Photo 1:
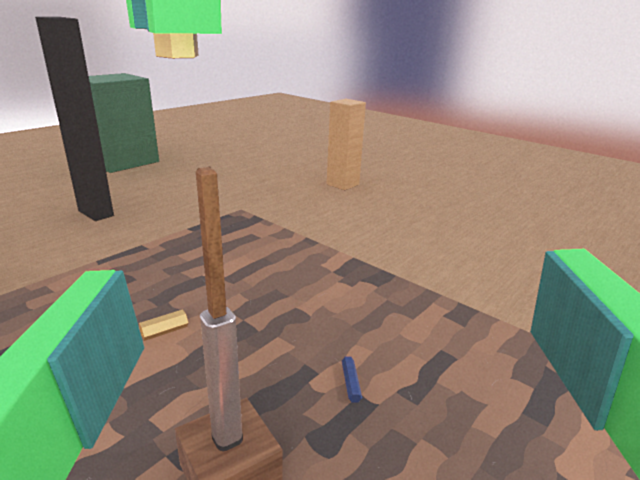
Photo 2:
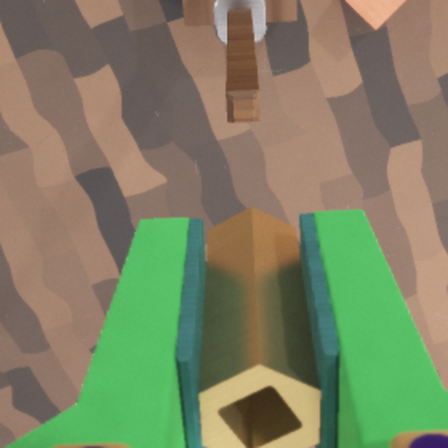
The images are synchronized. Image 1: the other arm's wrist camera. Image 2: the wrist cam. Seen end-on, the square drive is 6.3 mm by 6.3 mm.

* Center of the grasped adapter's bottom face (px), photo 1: (177, 56)
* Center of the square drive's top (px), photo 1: (206, 168)
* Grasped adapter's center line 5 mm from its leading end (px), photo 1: (176, 39)
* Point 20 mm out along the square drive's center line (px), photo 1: (201, 114)
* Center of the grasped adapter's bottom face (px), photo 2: (252, 249)
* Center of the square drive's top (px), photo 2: (243, 109)
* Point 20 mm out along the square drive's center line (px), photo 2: (245, 152)
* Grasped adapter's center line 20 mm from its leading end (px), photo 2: (256, 335)
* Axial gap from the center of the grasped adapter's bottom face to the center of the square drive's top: 39.2 mm
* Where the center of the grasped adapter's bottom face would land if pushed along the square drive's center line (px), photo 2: (247, 141)
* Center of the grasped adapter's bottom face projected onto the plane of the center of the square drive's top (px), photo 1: (189, 171)
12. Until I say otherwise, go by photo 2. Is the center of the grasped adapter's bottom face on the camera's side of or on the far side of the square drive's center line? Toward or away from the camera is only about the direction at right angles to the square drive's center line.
Far side
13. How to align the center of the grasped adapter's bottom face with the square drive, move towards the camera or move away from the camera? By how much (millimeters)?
6.7 mm towards
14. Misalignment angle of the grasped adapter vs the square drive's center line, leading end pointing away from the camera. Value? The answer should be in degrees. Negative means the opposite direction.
0
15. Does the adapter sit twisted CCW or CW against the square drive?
It sits twisted 29° CCW.
